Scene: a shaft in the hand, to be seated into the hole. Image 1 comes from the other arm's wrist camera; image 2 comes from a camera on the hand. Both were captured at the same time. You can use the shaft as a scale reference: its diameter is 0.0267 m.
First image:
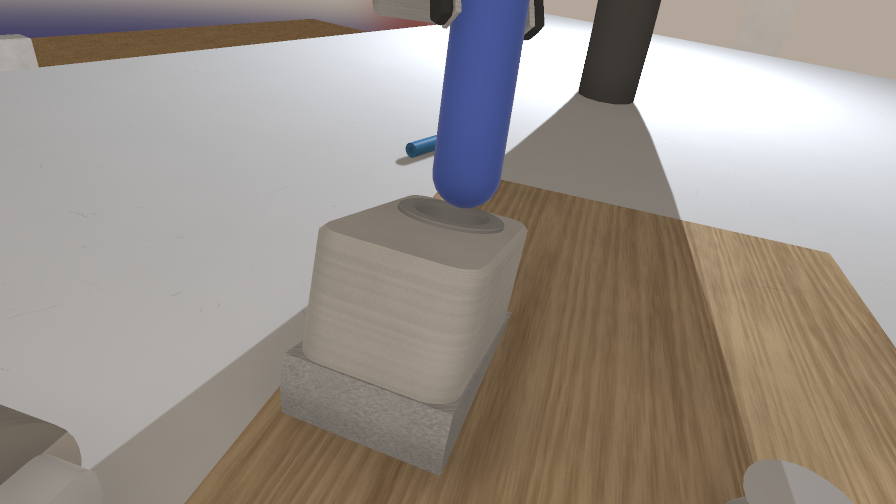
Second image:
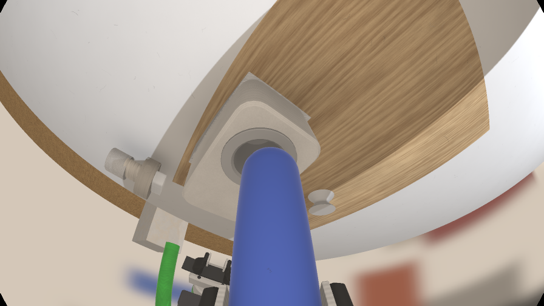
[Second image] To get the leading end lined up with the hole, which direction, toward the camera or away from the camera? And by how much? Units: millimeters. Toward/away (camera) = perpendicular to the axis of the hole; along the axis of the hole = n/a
away, 3.9 mm
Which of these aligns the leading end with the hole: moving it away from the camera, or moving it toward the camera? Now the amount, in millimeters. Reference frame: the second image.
away, 3.9 mm
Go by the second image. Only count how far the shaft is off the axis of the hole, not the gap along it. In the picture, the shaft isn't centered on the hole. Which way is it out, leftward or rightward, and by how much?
Rightward, 5.9 mm
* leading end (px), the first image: x=461, y=206
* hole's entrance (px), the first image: x=451, y=212
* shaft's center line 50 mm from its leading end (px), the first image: x=480, y=75
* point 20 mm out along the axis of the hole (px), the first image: x=462, y=161
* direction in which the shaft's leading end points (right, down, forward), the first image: [-0.13, 0.95, 0.29]
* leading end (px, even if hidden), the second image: x=269, y=158
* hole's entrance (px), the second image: x=259, y=163
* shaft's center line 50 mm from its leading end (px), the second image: x=272, y=249
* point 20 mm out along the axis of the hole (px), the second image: x=261, y=190
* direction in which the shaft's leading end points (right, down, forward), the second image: [-0.03, -0.59, 0.80]
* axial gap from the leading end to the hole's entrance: 1.8 mm
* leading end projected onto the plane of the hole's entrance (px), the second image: x=269, y=156
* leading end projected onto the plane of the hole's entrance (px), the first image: x=461, y=211
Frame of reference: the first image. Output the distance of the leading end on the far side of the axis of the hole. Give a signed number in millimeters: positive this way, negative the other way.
6.2
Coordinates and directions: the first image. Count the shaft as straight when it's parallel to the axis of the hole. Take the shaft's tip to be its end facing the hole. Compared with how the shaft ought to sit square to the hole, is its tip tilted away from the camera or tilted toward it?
Away from the camera
